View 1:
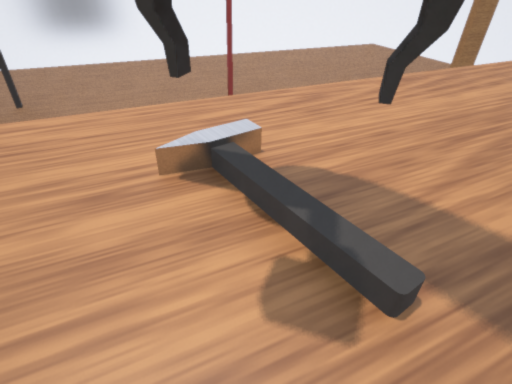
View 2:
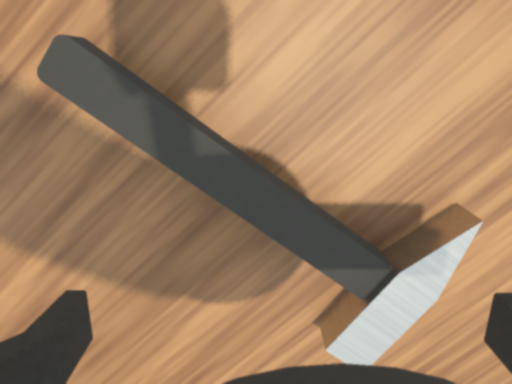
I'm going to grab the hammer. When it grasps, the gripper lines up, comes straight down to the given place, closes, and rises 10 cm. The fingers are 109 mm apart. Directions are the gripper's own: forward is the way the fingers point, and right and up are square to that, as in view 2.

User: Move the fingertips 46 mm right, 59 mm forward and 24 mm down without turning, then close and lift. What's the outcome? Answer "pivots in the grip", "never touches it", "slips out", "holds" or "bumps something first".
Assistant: holds

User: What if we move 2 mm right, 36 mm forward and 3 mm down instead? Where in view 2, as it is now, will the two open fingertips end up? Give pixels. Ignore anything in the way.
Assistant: (135, 262) and (436, 264)
